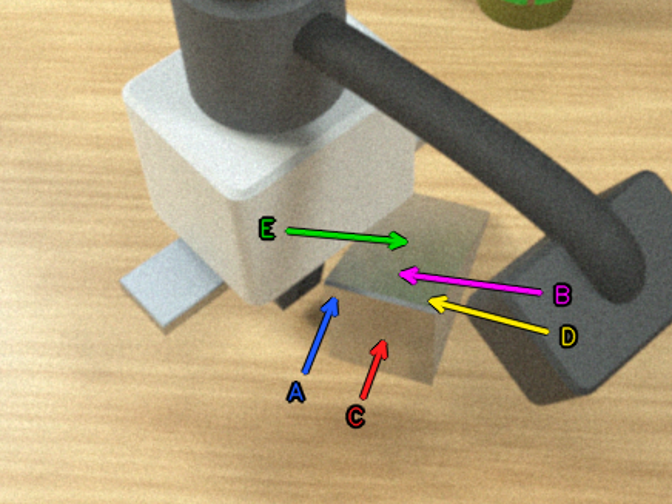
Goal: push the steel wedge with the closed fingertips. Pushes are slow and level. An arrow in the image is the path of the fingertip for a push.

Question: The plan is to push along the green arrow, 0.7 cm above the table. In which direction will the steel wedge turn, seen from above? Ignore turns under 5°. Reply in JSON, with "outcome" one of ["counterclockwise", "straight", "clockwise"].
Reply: {"outcome": "clockwise"}
